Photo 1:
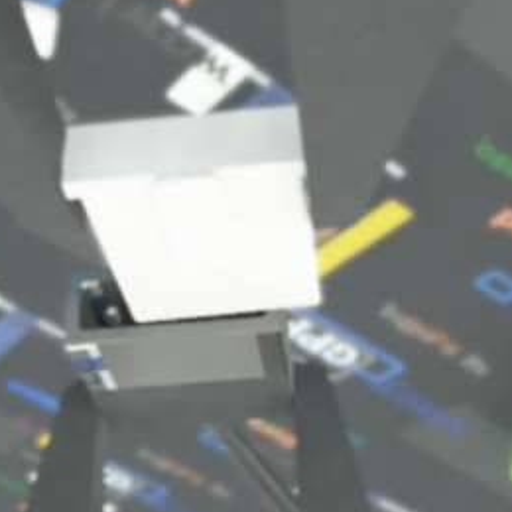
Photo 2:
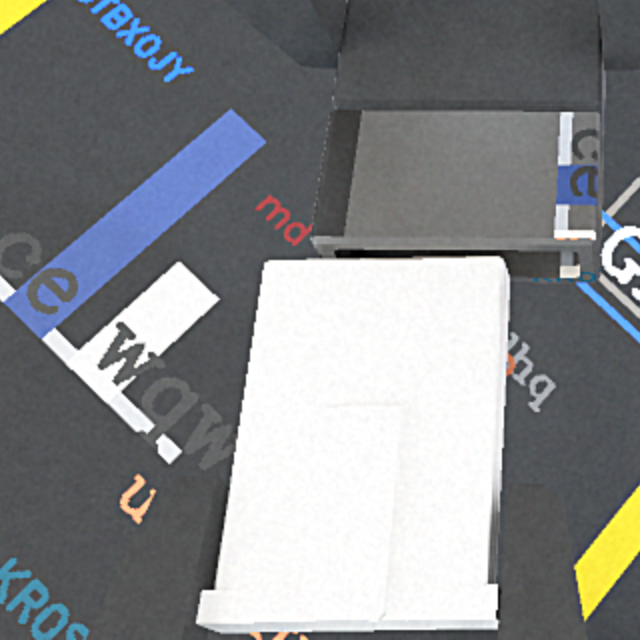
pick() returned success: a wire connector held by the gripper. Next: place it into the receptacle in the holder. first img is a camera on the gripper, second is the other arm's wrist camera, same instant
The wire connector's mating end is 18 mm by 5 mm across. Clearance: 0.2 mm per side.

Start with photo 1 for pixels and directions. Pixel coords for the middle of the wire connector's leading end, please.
(226, 291)

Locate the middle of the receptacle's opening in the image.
(172, 299)

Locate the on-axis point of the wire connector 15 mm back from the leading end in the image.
(203, 211)

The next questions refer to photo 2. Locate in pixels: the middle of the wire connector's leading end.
(390, 268)

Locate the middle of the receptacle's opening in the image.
(459, 263)

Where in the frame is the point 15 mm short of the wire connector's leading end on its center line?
(370, 468)

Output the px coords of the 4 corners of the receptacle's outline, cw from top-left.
(331, 249), (577, 250), (581, 277), (347, 276)

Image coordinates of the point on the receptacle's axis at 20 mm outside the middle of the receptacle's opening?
(434, 537)

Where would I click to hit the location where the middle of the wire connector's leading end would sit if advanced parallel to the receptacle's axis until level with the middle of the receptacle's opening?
(390, 264)

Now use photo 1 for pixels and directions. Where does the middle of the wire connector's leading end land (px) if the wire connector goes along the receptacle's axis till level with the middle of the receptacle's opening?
(226, 292)

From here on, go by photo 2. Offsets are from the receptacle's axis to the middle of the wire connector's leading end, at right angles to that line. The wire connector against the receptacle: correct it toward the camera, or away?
toward the camera

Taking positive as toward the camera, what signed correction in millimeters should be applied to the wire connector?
+1.3 mm

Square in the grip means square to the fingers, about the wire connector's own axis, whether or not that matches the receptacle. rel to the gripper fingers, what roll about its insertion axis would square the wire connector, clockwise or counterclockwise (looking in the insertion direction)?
clockwise

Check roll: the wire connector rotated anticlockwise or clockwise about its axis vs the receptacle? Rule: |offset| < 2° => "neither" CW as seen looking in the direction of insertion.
neither

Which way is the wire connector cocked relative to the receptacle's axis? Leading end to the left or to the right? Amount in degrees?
1° left

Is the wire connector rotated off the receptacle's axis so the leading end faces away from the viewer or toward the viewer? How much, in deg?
0°
